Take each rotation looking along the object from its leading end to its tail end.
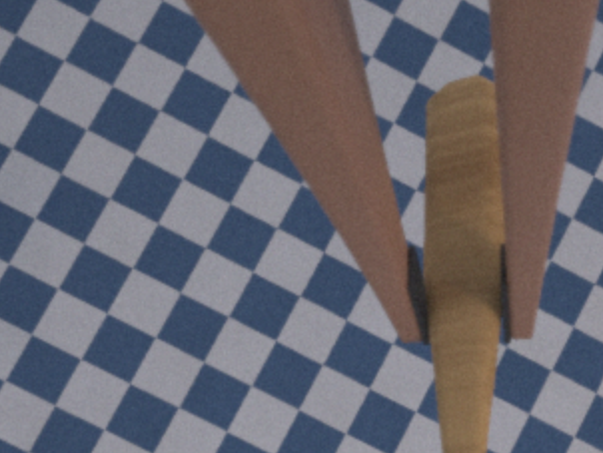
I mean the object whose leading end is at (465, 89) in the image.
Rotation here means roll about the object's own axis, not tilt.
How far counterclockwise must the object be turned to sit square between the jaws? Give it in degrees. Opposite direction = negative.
13.8
